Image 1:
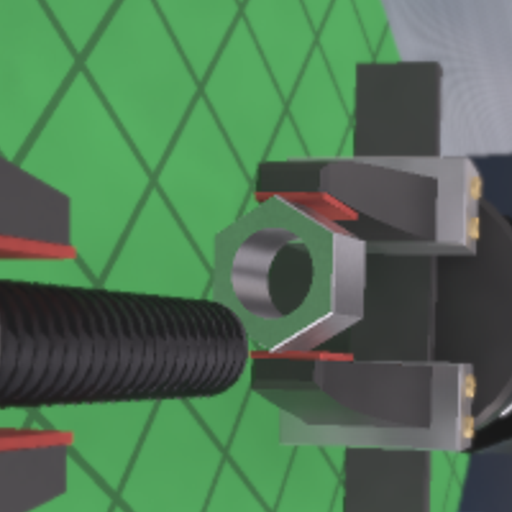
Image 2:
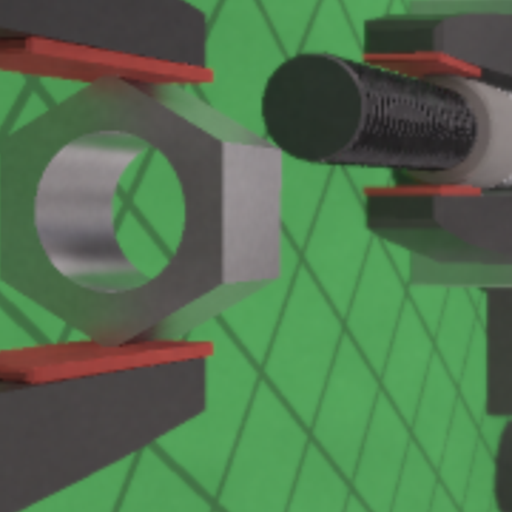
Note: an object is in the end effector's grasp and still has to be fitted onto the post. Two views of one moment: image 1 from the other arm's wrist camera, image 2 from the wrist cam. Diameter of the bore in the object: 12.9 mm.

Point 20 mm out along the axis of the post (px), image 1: (288, 350)
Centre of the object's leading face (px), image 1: (271, 273)
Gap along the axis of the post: 20.7 mm
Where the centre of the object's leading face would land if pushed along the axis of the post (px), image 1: (187, 259)
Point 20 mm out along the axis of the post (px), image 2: (215, 89)
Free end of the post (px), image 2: (312, 107)
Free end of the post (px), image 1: (208, 348)
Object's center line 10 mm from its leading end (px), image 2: (110, 211)
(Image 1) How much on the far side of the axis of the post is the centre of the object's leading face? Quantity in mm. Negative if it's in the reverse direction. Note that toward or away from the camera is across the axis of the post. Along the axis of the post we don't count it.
4.0
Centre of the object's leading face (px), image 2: (179, 212)
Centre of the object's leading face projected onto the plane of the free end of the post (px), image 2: (284, 209)
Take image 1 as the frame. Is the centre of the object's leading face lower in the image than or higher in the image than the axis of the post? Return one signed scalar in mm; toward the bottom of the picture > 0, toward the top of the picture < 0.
-10.5
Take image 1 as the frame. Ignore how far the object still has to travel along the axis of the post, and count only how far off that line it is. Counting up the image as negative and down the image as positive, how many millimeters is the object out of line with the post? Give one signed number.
-10.5 mm
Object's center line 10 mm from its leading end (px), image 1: (304, 279)
